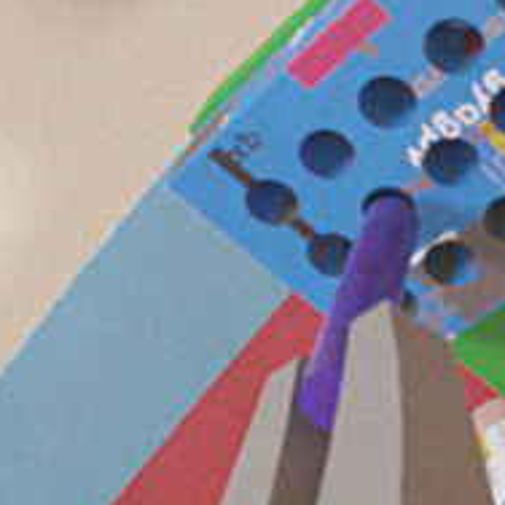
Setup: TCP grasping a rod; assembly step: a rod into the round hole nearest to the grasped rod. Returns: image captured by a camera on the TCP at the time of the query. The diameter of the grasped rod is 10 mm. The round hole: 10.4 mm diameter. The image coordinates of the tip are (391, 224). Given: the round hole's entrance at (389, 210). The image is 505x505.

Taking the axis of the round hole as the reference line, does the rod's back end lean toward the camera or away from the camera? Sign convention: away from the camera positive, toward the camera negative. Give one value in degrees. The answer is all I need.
-10
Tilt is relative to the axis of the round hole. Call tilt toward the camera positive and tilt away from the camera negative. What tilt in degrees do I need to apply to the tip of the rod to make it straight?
+10°
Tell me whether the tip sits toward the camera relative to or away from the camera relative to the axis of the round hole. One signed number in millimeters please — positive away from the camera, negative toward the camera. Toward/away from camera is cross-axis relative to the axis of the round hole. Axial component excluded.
-0.4
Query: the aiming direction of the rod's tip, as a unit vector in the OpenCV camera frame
[0.03, -0.46, 0.89]
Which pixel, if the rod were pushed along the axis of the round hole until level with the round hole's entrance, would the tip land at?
(395, 210)
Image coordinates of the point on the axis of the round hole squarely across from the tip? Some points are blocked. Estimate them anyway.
(386, 225)
